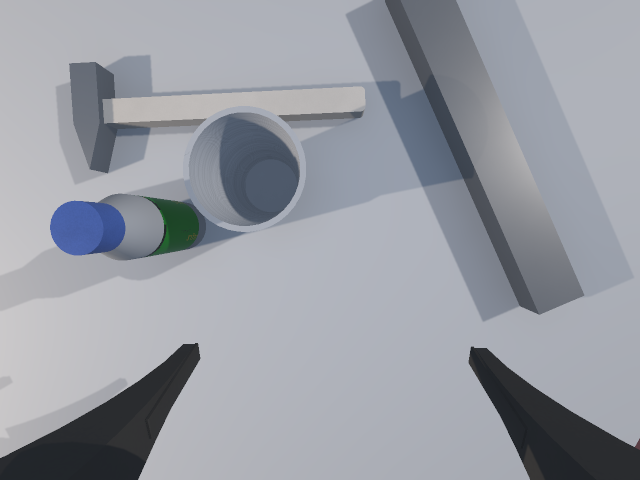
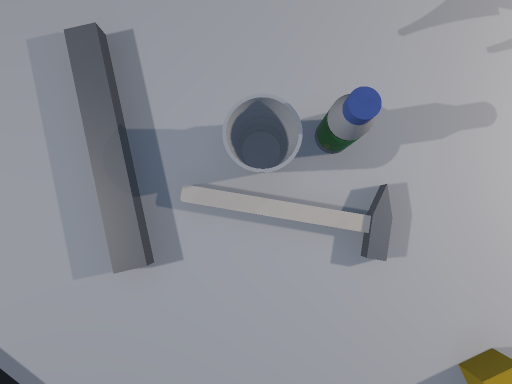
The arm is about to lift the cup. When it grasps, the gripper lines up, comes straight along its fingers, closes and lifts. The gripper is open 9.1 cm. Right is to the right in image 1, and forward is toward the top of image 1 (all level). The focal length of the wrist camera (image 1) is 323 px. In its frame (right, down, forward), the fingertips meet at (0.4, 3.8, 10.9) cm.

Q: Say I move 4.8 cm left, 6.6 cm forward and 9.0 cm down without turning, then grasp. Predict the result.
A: It's held firmly, and lifts cleanly.

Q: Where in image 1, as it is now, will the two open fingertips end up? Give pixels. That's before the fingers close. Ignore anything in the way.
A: (179, 186) and (327, 186)

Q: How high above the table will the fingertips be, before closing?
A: 8.0 cm
